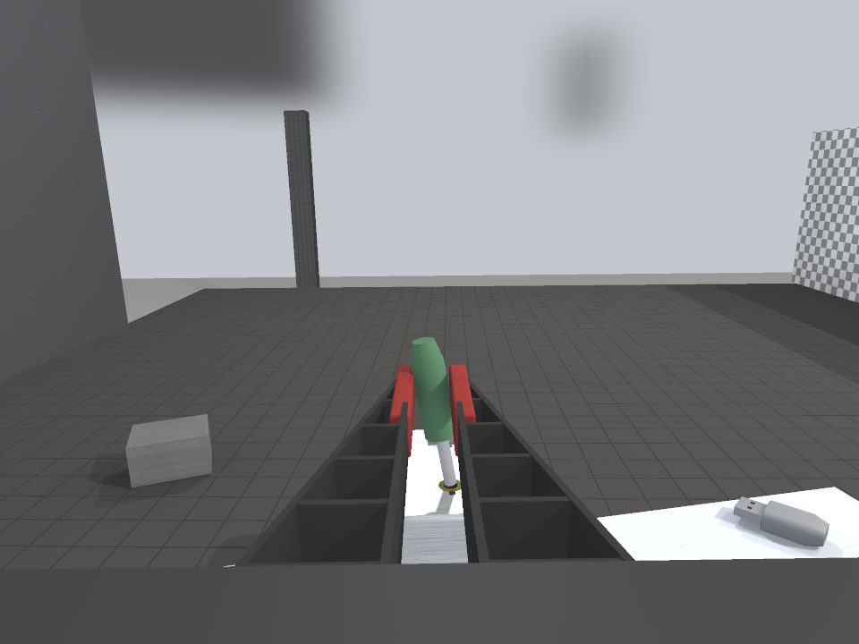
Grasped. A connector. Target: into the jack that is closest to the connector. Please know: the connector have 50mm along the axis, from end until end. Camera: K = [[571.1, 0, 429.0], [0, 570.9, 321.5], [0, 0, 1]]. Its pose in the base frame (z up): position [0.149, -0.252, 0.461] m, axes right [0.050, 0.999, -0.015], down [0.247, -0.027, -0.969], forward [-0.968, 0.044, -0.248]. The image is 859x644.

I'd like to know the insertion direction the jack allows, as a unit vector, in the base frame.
[0.00, 0.00, -1.00]

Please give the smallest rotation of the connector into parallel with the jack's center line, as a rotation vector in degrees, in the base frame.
[-9, 1, 0]

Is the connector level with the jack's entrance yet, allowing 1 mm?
Yes

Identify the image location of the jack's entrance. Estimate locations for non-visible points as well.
(450, 485)

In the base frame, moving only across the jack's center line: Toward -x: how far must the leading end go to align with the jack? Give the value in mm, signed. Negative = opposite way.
0.0

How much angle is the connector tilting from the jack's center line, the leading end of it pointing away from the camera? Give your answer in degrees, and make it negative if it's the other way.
0

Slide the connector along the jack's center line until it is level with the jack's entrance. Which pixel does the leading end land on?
(450, 485)

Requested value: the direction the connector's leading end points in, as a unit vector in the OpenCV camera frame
[0.18, 0.95, 0.24]

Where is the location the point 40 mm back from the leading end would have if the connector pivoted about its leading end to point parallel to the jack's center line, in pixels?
(450, 368)

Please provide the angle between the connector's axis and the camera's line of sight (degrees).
60 degrees

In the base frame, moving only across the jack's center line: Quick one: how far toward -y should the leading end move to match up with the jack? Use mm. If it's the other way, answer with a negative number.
0.0

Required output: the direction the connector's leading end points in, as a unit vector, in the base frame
[0.01, 0.16, -0.99]

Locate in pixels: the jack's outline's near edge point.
(450, 488)

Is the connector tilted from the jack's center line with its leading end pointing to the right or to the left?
Right

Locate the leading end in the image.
(450, 484)
